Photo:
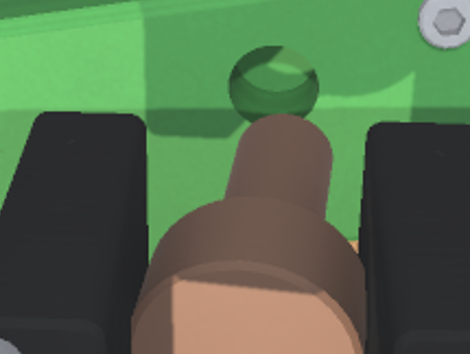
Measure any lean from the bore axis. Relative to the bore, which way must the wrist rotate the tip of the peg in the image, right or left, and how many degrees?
Left, 4 degrees
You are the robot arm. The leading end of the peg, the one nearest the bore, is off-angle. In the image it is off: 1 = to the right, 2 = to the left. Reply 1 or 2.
1
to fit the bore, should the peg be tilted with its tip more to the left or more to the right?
left
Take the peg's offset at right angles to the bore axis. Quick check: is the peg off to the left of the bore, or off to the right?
It's off to the right.
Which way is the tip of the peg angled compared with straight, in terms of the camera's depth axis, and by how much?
Toward the camera, 3°
